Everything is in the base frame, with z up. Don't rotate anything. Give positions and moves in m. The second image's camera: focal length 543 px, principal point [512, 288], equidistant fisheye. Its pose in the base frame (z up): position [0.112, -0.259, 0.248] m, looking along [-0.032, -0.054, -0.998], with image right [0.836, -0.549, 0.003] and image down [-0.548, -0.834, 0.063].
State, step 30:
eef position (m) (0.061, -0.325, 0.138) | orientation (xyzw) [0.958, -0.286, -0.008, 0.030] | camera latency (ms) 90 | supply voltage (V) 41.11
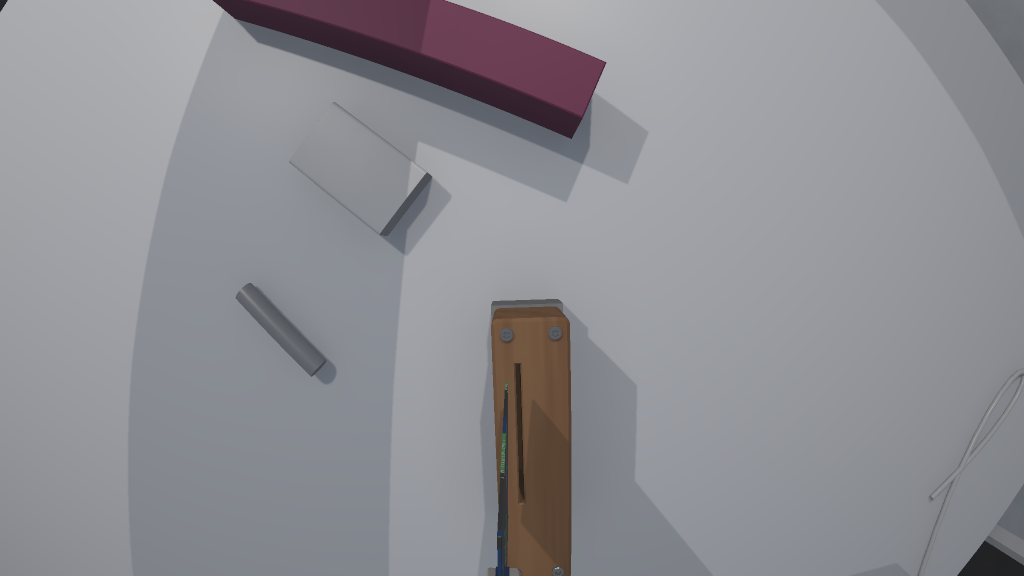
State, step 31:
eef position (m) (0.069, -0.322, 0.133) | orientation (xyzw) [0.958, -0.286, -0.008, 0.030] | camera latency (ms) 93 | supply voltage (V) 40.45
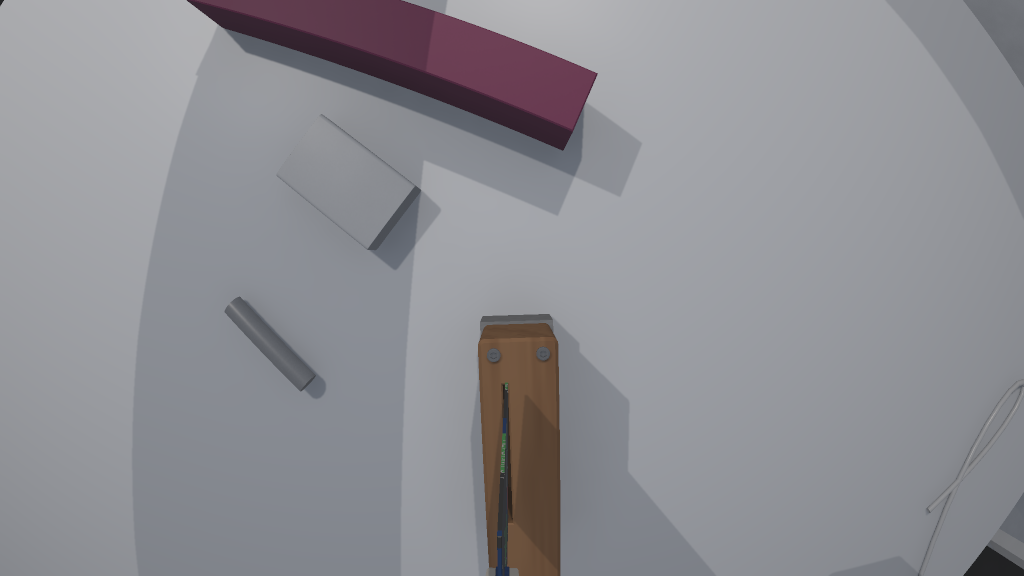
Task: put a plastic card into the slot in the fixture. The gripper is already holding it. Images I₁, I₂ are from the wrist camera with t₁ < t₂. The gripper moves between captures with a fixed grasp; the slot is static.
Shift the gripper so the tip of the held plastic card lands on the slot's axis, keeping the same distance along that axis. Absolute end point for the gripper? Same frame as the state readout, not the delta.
(0.067, -0.326, 0.133)

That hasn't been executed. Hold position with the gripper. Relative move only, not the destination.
(0.000, 0.000, 0.000)

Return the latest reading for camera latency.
93 ms
